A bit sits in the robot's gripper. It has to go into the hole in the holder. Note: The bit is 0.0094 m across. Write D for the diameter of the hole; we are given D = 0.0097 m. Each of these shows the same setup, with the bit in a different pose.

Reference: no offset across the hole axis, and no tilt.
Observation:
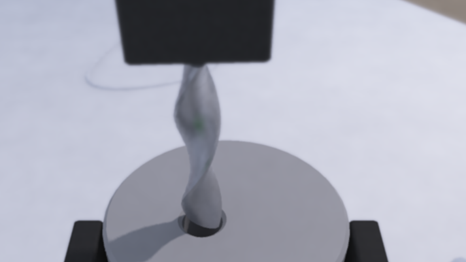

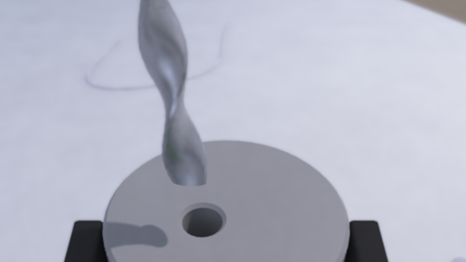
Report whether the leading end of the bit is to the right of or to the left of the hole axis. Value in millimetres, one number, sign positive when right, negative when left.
-2.5

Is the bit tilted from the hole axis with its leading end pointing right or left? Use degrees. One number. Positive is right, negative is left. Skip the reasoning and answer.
7

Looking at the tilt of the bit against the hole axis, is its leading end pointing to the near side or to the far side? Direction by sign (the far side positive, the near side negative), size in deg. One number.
-20

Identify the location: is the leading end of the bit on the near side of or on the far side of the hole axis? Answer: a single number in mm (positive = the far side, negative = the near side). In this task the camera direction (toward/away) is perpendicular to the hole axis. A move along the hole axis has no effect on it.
-0.1

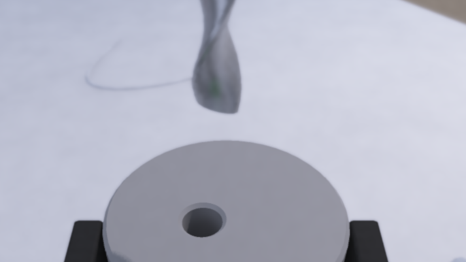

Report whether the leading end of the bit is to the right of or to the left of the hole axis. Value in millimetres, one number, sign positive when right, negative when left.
3.9

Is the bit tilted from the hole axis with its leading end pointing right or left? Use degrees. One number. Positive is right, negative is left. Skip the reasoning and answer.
0

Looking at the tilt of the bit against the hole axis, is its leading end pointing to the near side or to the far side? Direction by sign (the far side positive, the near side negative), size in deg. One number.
0

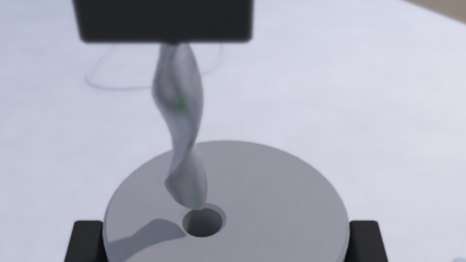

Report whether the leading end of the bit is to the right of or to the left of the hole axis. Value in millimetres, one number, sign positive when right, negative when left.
-3.1

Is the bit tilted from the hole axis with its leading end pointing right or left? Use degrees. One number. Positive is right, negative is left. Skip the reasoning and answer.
1

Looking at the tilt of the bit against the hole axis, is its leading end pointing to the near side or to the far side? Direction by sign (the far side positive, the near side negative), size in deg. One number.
6
